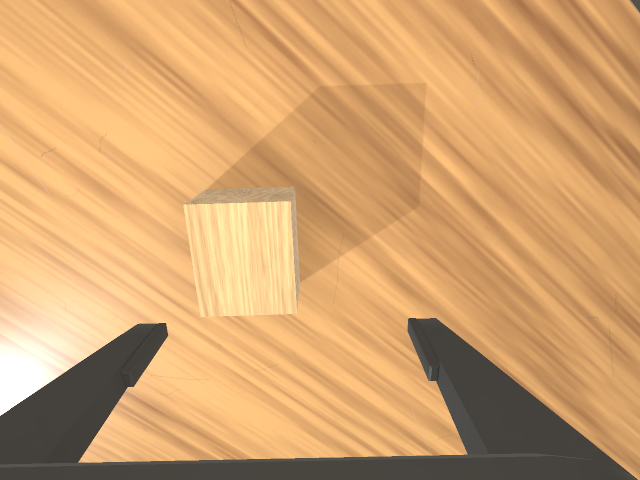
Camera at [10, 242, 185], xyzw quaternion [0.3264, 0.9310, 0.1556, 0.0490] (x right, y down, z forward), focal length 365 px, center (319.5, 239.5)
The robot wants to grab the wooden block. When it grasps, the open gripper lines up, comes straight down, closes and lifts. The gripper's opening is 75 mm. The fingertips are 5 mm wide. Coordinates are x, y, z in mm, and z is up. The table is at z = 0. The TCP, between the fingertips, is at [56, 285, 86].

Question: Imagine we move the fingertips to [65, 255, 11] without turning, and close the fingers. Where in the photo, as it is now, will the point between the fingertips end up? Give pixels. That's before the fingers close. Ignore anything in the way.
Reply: [245, 210]

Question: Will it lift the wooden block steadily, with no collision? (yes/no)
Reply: yes

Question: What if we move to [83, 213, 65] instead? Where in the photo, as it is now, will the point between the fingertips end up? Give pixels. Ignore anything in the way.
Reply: [89, 188]

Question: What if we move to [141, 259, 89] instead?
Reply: [41, 417]
